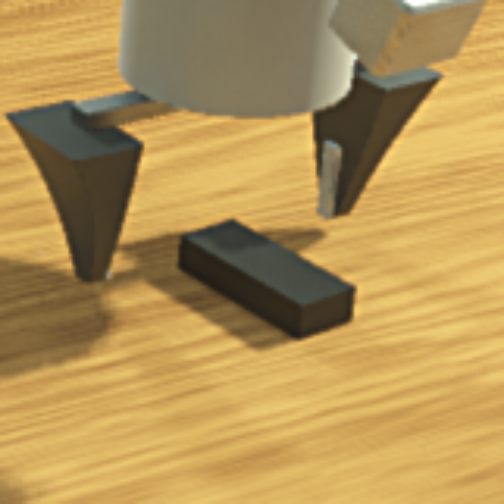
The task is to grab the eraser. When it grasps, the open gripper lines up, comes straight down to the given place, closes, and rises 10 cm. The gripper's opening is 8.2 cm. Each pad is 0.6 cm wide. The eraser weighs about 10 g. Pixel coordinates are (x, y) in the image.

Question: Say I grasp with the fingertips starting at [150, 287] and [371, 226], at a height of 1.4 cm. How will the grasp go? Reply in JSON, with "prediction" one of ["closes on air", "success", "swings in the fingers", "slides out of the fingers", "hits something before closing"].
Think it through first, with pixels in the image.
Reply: Way in: clear.
Between the pads: nothing. They close 0.2 cm short of it.
Answer: {"prediction": "closes on air"}
